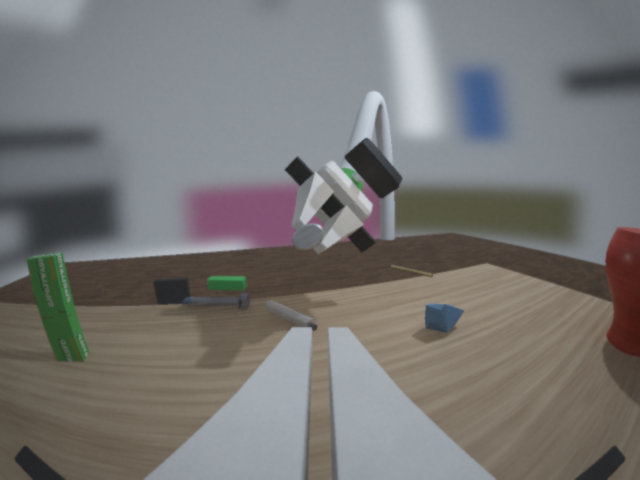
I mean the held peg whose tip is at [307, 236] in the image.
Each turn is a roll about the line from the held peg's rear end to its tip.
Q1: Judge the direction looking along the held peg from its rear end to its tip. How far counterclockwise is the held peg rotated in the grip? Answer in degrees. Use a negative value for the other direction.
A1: +15.4
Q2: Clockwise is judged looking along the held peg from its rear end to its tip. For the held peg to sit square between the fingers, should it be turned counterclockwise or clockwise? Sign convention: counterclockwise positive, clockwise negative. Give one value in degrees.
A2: -15.4
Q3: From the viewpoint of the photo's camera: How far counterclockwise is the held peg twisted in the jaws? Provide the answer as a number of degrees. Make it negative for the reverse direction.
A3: -15.4
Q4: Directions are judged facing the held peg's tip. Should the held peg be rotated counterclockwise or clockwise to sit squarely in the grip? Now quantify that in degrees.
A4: Counterclockwise, 15.4°
